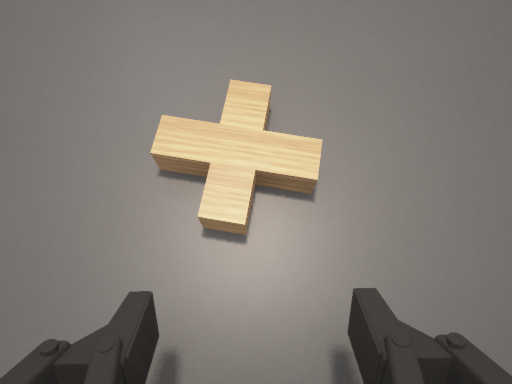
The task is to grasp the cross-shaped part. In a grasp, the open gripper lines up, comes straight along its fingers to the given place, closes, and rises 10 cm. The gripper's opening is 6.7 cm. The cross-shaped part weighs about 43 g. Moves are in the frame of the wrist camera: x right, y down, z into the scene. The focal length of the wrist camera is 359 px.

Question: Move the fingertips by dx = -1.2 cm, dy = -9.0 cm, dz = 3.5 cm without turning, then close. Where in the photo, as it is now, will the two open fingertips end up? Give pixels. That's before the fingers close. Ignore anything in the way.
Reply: (151, 84) and (302, 83)

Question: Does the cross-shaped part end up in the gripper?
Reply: No.
